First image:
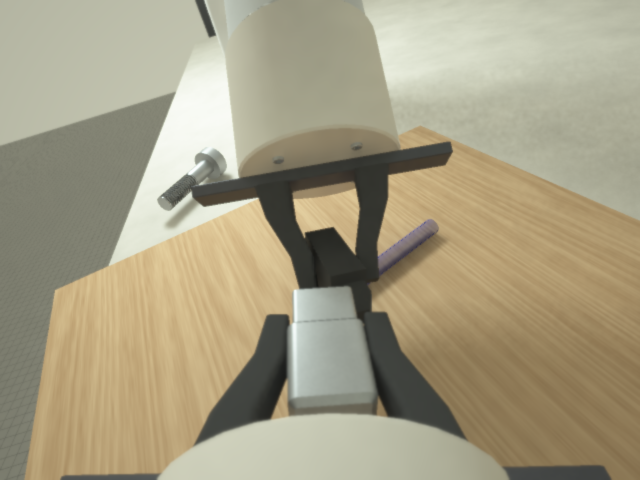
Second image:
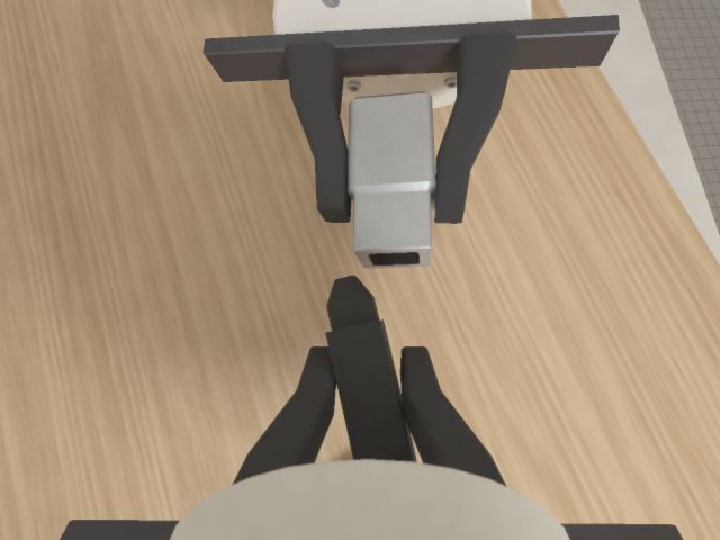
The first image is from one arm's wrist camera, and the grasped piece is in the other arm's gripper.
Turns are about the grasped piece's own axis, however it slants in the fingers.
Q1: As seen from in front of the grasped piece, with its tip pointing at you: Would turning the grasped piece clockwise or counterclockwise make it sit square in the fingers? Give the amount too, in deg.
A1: counterclockwise, 5°

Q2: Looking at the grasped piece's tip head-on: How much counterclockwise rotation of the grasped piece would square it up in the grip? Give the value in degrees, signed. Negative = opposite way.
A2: 5

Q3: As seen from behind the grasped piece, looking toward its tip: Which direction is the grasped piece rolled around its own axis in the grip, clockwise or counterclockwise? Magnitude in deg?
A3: counterclockwise, 5°

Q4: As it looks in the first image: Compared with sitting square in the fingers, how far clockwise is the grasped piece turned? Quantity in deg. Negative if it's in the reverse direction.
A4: 5
